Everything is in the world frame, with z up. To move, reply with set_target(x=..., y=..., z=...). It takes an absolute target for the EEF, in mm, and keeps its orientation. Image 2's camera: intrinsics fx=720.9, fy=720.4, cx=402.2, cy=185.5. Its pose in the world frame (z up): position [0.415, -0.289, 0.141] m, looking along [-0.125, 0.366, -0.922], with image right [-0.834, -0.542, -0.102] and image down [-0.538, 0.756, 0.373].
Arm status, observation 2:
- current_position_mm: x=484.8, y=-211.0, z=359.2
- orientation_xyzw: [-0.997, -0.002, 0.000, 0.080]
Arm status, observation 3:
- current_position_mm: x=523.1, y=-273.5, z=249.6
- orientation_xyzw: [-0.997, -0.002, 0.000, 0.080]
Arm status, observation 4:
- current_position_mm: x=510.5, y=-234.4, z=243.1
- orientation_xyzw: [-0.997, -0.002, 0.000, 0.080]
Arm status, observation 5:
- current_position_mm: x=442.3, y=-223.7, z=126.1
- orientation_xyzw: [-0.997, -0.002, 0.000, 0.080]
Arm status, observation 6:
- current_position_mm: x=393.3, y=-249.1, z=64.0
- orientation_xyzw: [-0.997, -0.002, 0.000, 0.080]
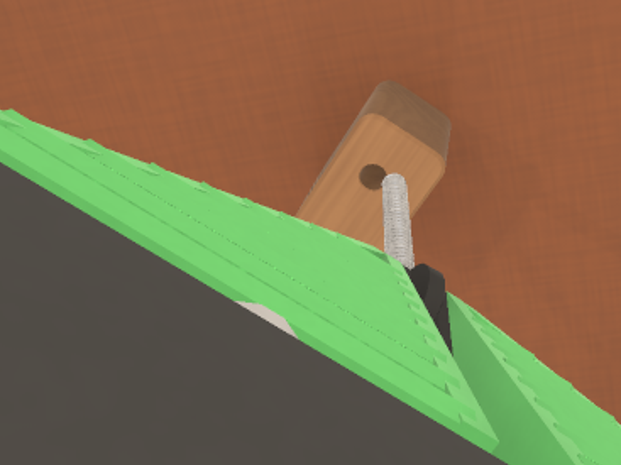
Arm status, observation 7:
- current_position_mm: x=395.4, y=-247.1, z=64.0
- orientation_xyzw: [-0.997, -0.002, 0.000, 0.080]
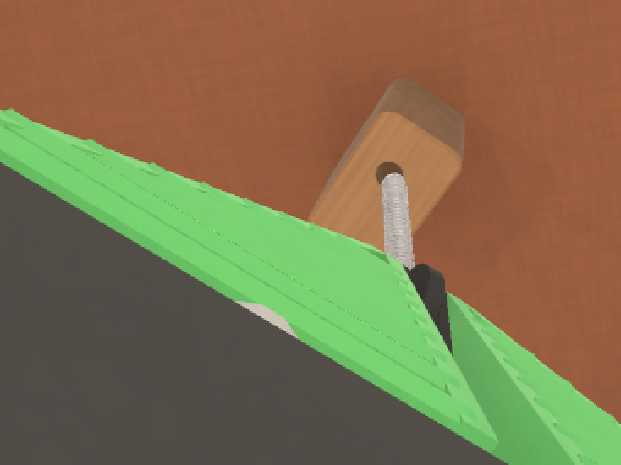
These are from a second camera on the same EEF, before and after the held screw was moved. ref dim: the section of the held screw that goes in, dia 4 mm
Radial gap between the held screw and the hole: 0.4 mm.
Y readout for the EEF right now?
-247.1 mm
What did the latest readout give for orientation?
[-0.997, -0.002, 0.000, 0.080]
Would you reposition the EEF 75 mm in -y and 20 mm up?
set_target(x=395.4, y=-322.1, z=84.0)
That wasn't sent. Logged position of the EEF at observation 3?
x=523.1, y=-273.5, z=249.6
